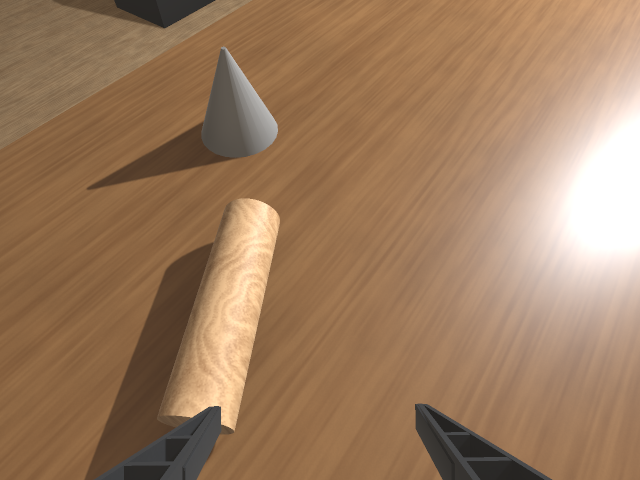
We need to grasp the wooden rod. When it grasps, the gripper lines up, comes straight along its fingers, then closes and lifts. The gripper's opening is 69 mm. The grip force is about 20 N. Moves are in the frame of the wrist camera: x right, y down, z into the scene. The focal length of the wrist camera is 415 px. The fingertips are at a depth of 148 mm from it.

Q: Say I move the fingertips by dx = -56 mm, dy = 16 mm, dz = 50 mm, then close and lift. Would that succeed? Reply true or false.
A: true

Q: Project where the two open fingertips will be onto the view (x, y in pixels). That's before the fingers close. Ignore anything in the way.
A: (127, 406) and (273, 404)

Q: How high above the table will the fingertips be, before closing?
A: 24 mm
